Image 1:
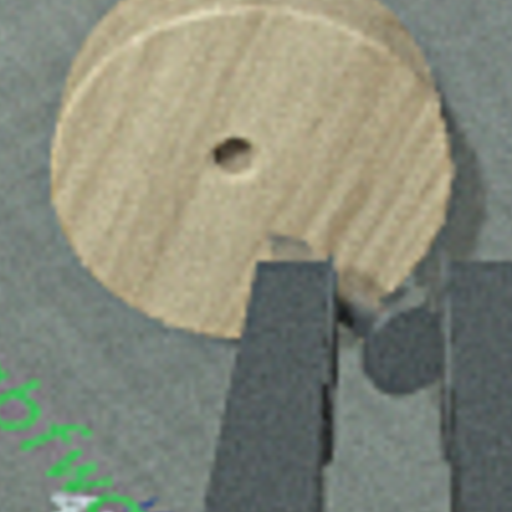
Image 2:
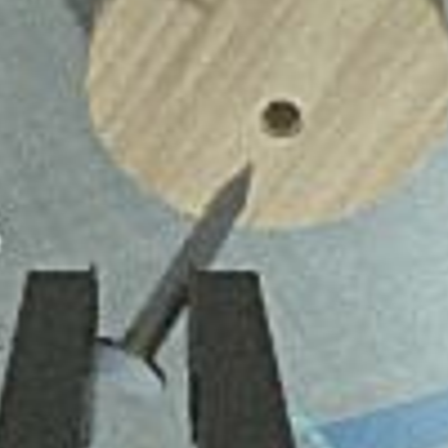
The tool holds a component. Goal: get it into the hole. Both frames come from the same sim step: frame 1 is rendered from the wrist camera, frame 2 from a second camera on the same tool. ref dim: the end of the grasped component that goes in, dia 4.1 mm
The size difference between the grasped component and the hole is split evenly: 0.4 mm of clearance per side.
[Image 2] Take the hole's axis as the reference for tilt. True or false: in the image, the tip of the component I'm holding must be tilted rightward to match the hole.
False
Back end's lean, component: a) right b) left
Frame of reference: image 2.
b
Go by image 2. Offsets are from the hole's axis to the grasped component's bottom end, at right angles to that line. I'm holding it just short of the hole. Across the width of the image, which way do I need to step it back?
To the right.
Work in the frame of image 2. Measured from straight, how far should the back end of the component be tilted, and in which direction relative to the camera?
12°, toward the camera
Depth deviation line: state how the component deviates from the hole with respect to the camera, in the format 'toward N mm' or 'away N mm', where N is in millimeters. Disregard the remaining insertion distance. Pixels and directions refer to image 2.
toward 2.2 mm
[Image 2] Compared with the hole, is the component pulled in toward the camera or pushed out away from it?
Pulled in
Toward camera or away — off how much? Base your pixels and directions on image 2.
2.2 mm toward the camera.
